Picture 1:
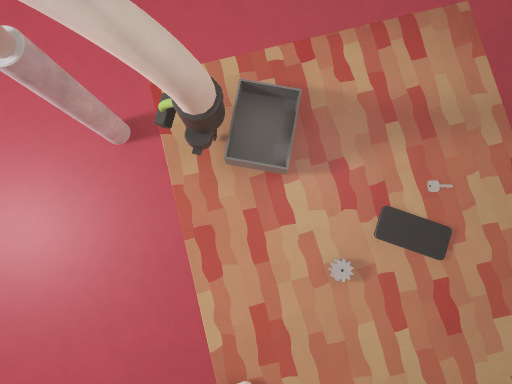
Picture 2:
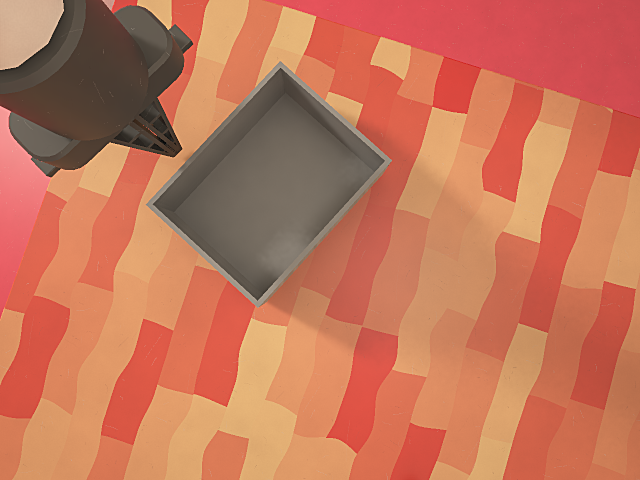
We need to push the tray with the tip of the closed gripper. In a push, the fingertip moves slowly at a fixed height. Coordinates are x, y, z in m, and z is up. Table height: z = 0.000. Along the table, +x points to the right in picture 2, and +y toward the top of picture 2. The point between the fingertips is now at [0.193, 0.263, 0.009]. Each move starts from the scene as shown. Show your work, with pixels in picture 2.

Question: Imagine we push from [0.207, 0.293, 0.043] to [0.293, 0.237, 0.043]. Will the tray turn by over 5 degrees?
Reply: Center of mass: [273, 189]
Path: [178, 103] to [280, 169]
Looking along the push, its line passes 0.015 m left of the center of mass.
Pushing on the left turns it clockwise.
Answer: Yes.

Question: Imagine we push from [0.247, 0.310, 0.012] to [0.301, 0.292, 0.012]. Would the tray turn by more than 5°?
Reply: Center of mass: [273, 189]
Path: [233, 97] to [293, 117]
Looking along the push, its line passes 0.069 m left of the center of mass.
Pushing on the left turns it clockwise.
Answer: Yes.

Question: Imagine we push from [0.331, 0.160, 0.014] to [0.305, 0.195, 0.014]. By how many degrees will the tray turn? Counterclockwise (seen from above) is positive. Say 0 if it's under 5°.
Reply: Center of mass: [273, 189]
Path: [326, 263] to [297, 224]
Looking along the push, its line passes 0.001 m left of the center of mass.
That leaves almost no lever to turn it.
Answer: 0

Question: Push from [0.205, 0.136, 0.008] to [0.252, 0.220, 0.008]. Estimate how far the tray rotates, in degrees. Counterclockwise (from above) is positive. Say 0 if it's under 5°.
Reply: Center of mass: [273, 189]
Path: [185, 290] to [239, 197]
Looking along the push, its line passes 0.026 m left of the center of mass.
Pushing on the left turns it clockwise.
Answer: -12

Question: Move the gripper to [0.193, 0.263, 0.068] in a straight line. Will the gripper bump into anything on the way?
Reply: Path of the gripper's tip: [174, 149] to [149, 129]
Height above the table: 0.009 m to 0.068 m
Nothing is in the way.
Answer: No.

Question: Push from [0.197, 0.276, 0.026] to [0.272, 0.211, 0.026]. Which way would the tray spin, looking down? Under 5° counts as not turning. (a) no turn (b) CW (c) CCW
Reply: Center of mass: [273, 189]
Path: [172, 129] to [257, 203]
Looking along the push, its line passes 0.018 m right of the center of mass.
Pushing on the right turns it counterclockwise.
Answer: c
